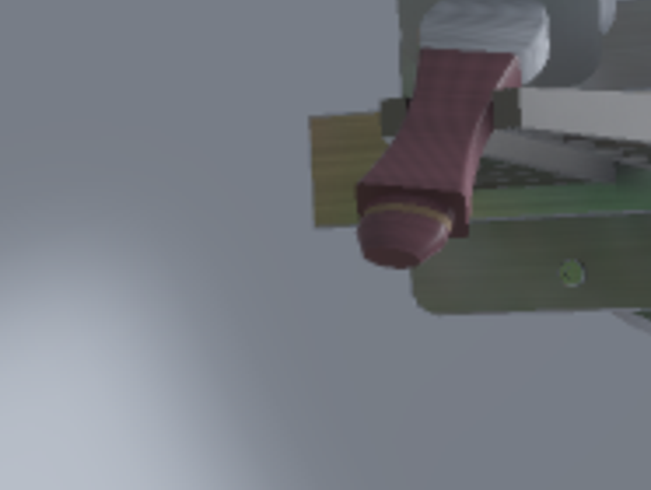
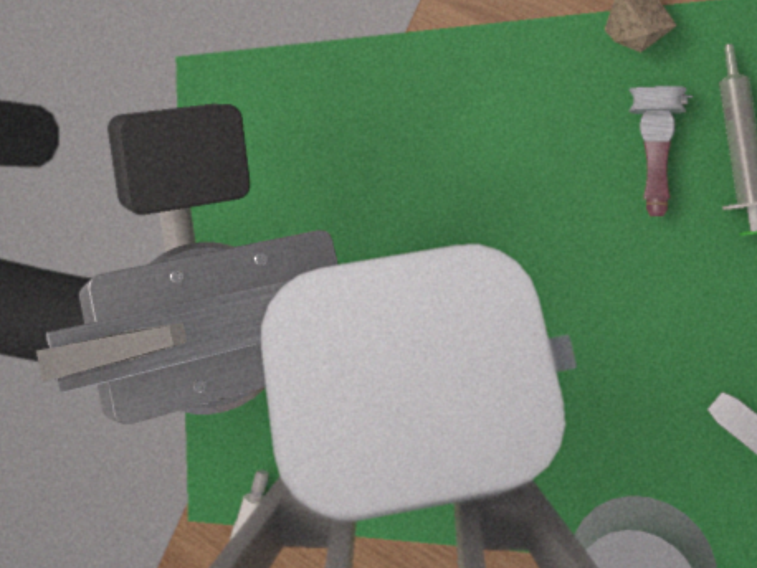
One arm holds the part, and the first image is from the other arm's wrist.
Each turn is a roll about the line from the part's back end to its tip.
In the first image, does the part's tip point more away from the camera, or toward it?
toward
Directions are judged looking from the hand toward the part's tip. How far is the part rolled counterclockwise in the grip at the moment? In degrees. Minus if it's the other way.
11
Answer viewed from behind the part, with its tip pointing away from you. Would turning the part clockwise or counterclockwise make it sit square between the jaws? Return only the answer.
clockwise
